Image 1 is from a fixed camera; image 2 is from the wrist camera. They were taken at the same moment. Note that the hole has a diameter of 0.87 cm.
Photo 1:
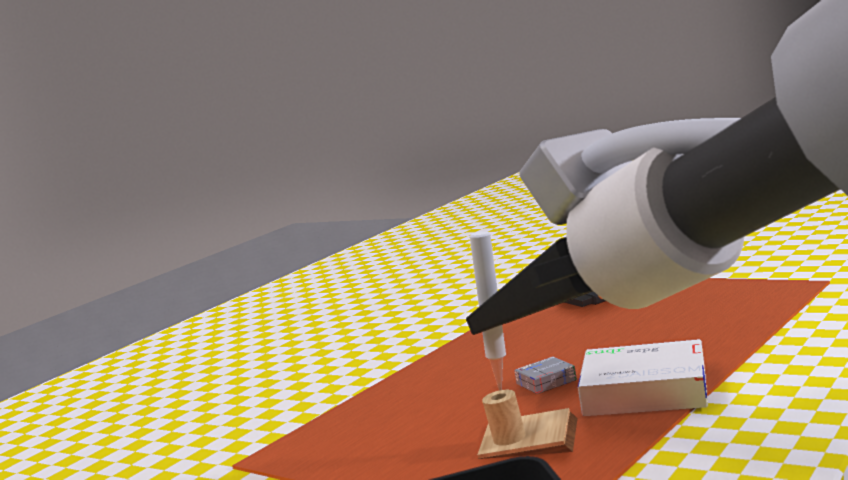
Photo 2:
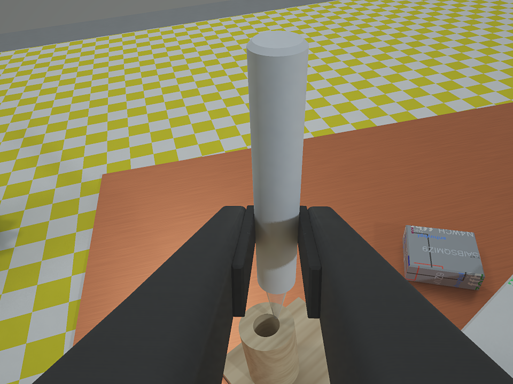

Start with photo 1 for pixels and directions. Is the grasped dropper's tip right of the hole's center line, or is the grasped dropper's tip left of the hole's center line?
right

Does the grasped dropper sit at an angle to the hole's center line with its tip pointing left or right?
left

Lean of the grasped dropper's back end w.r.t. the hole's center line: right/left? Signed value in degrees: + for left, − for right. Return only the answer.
-7

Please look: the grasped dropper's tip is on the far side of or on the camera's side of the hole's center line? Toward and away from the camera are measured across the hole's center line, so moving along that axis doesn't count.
far side
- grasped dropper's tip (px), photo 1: [500, 390]
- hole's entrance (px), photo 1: [498, 396]
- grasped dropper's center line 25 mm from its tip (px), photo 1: [494, 346]
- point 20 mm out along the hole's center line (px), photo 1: [489, 362]
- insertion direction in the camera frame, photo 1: [0.26, 0.95, 0.18]
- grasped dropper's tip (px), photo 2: [276, 316]
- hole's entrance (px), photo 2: [266, 325]
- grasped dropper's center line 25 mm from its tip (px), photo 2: [276, 266]
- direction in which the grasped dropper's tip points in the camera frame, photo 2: [0.02, 0.77, 0.64]
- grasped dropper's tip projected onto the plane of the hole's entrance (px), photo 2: [276, 320]
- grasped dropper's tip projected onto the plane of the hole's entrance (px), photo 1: [501, 393]

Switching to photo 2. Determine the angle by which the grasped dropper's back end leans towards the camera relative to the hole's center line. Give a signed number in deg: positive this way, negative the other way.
+5

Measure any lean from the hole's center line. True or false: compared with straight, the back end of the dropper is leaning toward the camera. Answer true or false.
true
